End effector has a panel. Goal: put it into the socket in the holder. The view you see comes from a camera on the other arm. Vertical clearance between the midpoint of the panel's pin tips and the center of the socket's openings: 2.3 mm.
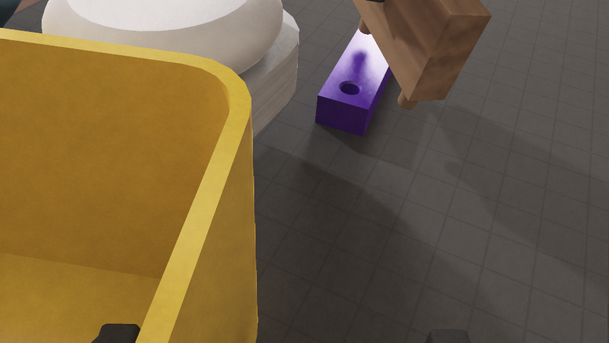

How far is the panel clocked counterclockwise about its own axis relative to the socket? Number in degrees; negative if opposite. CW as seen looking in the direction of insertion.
36

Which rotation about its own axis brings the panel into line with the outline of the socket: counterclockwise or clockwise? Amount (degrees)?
clockwise, 36°

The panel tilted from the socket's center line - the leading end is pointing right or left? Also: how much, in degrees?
left, 8°

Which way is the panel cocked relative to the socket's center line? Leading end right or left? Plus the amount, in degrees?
left, 8°

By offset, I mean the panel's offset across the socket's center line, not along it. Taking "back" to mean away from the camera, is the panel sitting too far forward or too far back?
too far forward

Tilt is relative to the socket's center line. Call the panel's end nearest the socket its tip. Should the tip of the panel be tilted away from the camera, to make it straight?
No

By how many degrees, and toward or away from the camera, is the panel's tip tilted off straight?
2 degrees, away from the camera.
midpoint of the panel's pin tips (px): (384, 64)
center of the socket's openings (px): (366, 57)
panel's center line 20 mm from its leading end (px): (405, 12)
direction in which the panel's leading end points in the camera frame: [-0.19, 0.63, 0.76]
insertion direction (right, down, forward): [-0.06, 0.68, 0.73]
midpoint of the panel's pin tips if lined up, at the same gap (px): (367, 52)
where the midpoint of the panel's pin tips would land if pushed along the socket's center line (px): (383, 70)
